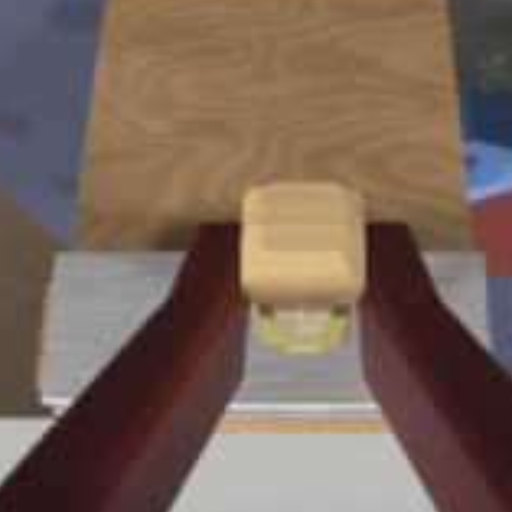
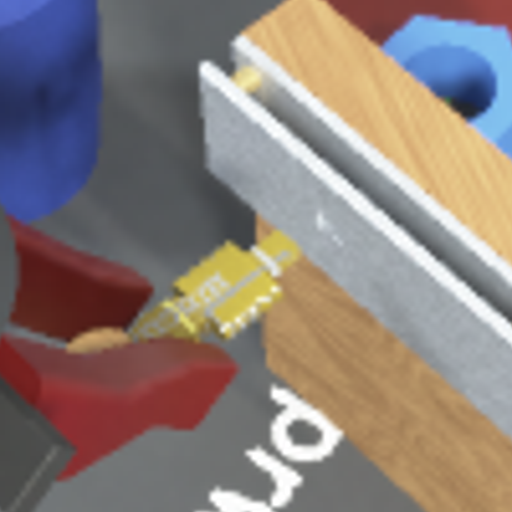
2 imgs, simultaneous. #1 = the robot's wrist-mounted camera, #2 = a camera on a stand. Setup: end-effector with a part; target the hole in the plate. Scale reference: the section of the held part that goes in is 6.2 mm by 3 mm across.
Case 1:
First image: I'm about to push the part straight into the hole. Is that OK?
No. Move the part 1 mm to the right and 6 mm further from the camera. Then slide it straight in.
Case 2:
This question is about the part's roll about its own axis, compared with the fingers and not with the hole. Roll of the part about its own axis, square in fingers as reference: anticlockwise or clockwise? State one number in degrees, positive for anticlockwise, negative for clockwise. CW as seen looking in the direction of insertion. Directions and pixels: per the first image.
0
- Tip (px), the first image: [303, 345]
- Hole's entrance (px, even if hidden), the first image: [306, 333]
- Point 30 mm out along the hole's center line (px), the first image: [307, 278]
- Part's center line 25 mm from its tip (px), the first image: [303, 299]
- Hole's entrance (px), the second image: [328, 227]
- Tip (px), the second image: [290, 242]
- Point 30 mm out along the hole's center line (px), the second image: [212, 316]
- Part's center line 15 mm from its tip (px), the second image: [231, 287]
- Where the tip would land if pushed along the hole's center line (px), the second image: [330, 212]
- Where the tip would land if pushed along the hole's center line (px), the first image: [303, 360]
